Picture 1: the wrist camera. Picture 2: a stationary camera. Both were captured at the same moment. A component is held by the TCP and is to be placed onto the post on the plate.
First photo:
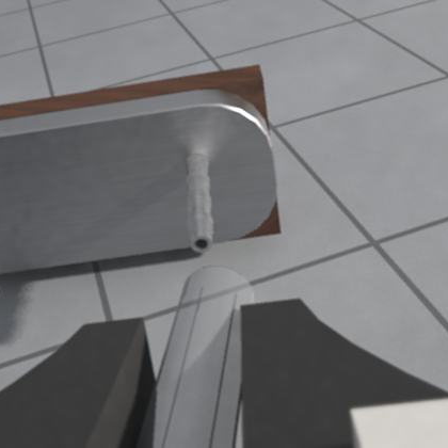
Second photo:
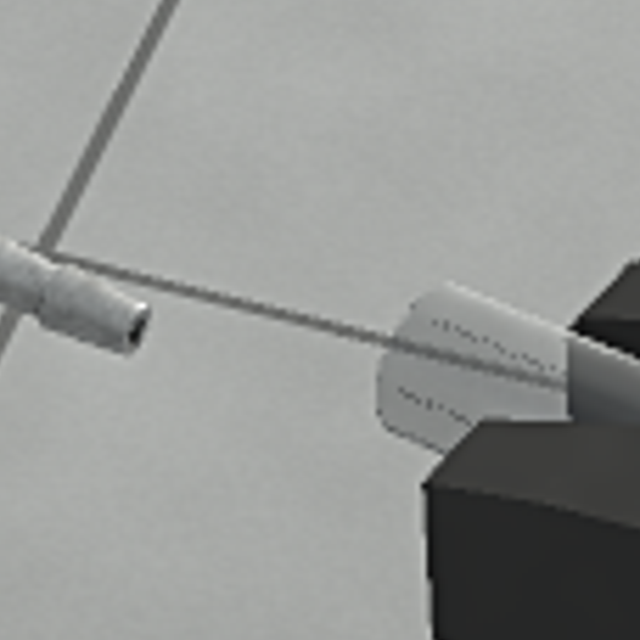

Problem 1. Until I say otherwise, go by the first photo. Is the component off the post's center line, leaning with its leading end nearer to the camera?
no
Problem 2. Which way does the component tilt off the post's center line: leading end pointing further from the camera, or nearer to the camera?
further
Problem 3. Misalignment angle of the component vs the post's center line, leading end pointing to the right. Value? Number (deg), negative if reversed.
+10
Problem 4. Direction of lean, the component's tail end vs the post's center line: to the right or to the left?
left
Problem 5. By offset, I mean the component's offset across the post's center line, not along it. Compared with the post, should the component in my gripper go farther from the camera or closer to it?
It should go farther from the camera.
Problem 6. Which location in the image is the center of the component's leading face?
[218, 294]
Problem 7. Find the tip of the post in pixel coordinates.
[201, 244]
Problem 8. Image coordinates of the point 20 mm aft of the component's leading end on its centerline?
[194, 409]
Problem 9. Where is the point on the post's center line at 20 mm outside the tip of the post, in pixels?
[206, 340]
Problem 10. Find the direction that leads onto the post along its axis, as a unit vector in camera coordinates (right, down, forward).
[-0.03, -0.51, 0.86]
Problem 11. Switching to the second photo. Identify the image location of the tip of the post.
[136, 332]
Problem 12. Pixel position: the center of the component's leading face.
[420, 357]
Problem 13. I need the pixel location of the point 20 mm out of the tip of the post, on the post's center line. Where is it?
[431, 463]
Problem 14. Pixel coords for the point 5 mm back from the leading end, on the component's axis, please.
[492, 388]
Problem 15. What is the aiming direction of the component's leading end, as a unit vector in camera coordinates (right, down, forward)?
[-0.69, -0.39, 0.61]
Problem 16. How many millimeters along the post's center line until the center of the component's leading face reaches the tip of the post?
17.0 mm
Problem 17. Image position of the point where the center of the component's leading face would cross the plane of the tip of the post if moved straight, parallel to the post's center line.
[167, 248]
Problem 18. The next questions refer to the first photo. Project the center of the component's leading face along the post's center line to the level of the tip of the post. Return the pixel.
[212, 216]
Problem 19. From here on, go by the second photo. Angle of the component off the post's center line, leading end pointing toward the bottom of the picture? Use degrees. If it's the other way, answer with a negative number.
0
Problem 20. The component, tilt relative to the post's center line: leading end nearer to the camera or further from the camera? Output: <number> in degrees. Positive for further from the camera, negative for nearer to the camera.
+12
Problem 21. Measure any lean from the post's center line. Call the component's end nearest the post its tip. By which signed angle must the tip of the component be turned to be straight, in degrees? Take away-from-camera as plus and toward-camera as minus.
-12°
